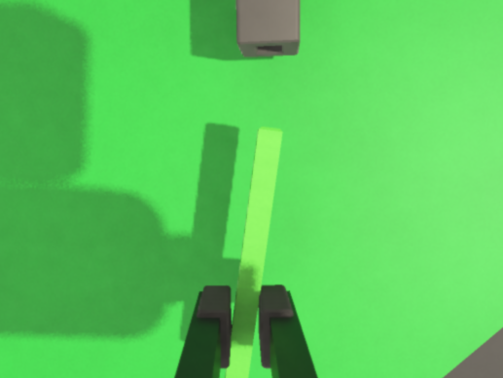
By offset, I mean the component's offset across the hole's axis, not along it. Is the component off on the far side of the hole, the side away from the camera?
No
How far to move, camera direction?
5.8 mm away from the camera.
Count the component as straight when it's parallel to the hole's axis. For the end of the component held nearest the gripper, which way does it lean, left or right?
left
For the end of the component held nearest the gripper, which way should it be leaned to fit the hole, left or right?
right
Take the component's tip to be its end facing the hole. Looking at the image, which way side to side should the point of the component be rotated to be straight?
Left
